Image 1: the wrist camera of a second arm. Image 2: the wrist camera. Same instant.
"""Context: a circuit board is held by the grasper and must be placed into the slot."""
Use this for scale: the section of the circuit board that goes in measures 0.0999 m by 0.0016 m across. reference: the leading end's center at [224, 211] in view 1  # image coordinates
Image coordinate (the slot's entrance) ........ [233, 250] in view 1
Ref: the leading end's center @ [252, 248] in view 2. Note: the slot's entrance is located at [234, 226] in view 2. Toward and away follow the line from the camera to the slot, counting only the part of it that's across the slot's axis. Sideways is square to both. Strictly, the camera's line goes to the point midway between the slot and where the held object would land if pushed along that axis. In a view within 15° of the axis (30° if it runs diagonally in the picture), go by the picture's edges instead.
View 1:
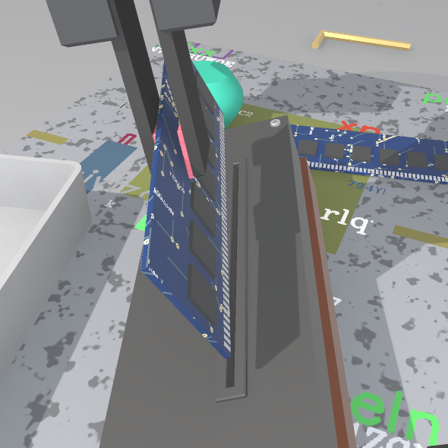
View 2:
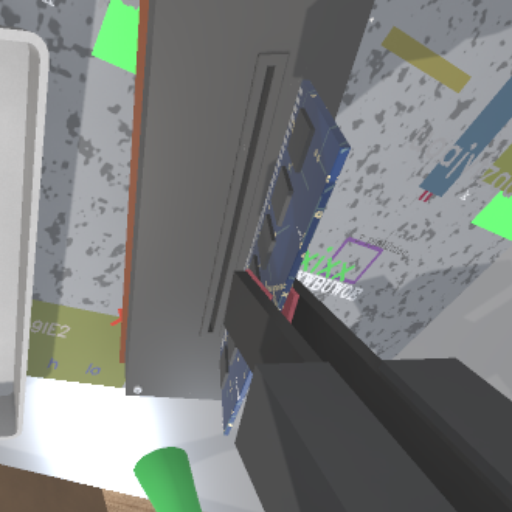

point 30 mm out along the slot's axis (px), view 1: [204, 178]
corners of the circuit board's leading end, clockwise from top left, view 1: [220, 120], [224, 119], [231, 348], [225, 349]
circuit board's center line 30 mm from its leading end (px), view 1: [176, 143]
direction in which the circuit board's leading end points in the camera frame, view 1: [0.38, 0.66, 0.65]
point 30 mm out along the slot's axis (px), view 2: [259, 271]
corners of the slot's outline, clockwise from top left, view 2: [266, 74], [273, 74], [213, 328], [208, 328]
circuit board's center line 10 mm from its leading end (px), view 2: [255, 267]
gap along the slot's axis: 16 mm
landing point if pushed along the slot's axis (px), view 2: [240, 225]
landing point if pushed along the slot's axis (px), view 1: [239, 249]
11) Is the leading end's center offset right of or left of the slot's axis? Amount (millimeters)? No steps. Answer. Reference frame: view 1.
right, 2 mm
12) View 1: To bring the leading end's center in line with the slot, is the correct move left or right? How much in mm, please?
left, 2 mm
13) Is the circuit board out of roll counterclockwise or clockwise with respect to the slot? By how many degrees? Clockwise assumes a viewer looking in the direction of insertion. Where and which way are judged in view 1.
0°
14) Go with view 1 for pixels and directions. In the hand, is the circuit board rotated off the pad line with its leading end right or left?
right
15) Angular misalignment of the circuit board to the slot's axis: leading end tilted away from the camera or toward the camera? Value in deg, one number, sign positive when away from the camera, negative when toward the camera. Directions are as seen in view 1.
5
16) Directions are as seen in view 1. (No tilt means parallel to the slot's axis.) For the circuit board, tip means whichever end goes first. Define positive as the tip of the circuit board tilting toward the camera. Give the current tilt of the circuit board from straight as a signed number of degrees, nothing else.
-5
